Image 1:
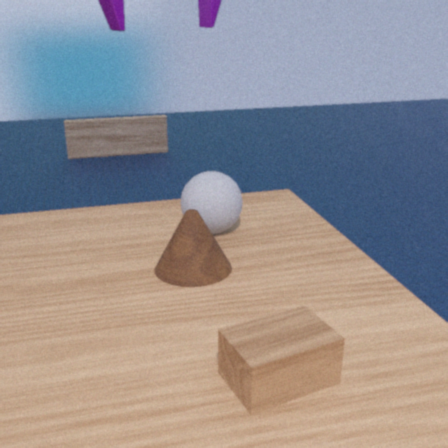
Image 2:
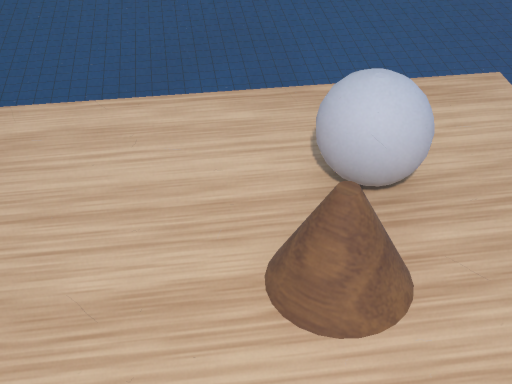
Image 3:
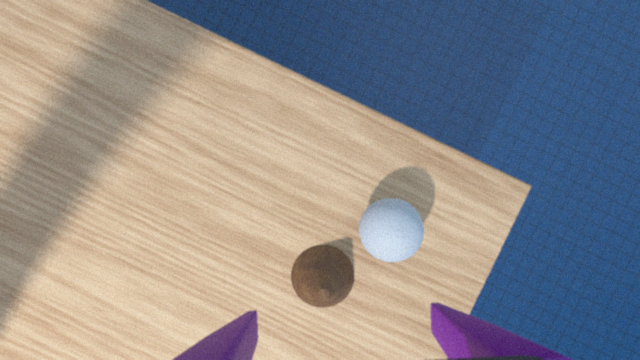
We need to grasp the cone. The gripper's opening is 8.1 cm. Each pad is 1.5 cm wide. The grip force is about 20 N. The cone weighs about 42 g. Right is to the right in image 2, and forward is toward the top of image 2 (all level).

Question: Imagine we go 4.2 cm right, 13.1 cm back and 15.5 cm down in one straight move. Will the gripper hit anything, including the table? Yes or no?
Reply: No
